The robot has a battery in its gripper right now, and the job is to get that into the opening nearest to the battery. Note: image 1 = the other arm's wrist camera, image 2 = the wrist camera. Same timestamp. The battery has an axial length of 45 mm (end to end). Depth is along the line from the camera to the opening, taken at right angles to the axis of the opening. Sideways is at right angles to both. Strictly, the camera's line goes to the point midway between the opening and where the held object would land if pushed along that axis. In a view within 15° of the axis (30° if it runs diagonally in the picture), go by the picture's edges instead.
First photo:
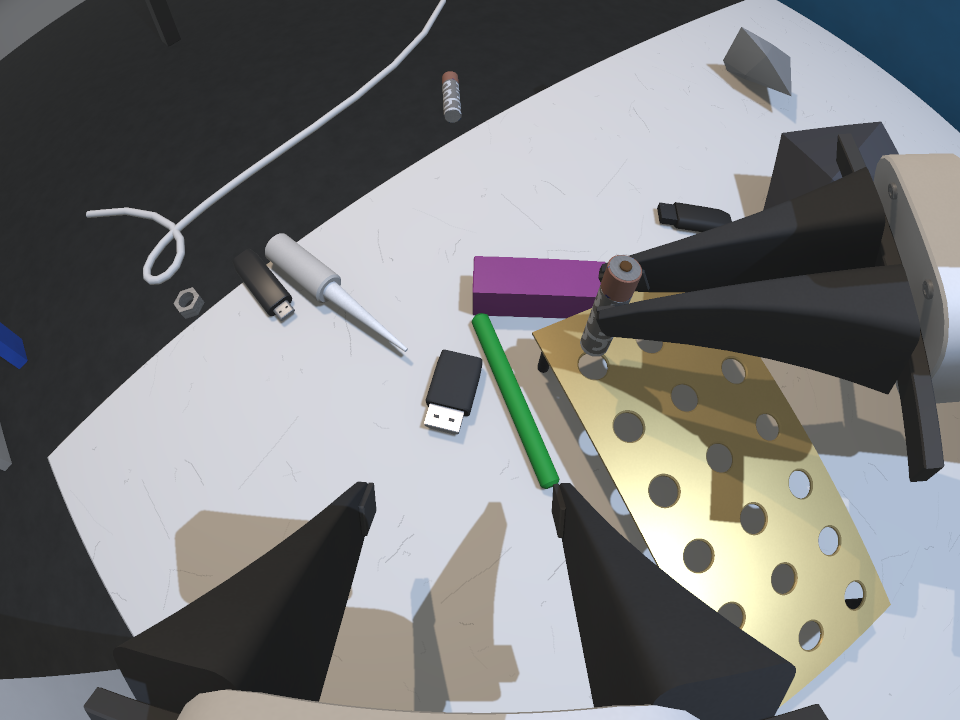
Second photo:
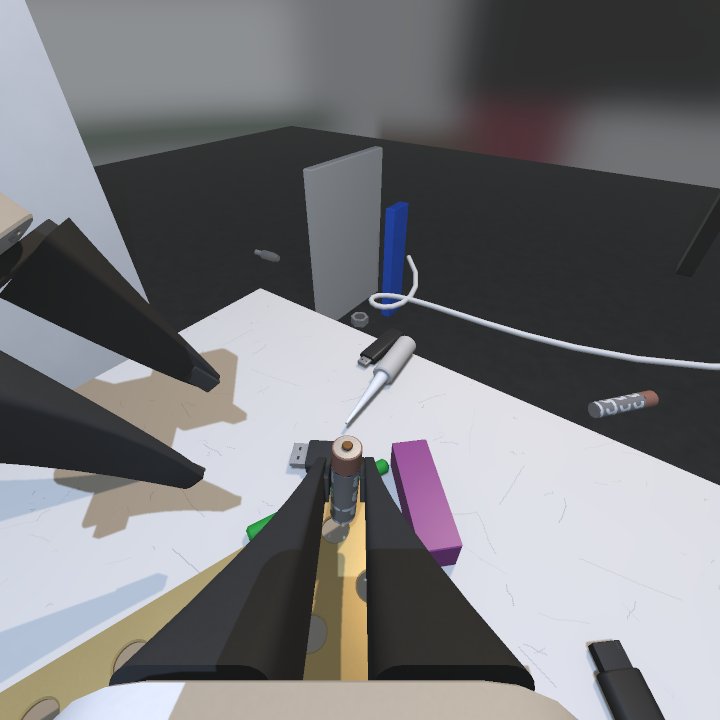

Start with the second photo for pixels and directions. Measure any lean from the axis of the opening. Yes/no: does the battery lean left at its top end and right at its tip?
no
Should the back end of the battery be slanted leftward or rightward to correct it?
It should be slanted leftward.
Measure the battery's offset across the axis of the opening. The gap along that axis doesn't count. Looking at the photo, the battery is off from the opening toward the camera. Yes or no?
No
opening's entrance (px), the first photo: [593, 365]
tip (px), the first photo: [594, 344]
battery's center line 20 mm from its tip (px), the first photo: [606, 313]
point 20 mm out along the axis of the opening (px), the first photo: [606, 340]
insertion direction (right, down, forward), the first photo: [-0.02, 0.43, 0.90]
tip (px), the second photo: [342, 512]
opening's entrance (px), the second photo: [335, 528]
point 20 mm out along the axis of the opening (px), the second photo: [332, 504]
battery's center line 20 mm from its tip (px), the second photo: [344, 486]
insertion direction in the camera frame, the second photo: [0.00, 0.76, 0.64]
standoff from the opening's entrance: 9.3 mm
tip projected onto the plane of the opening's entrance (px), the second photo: [343, 523]
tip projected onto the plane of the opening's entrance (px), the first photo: [588, 355]
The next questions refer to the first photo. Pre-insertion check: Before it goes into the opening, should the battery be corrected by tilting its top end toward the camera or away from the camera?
Its top end should be tilted 3° toward the camera.
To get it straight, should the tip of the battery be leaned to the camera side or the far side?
Lean it 3° to the far side.
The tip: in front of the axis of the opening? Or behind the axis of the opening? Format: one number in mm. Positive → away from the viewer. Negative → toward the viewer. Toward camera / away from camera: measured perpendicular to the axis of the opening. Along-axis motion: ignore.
2.6
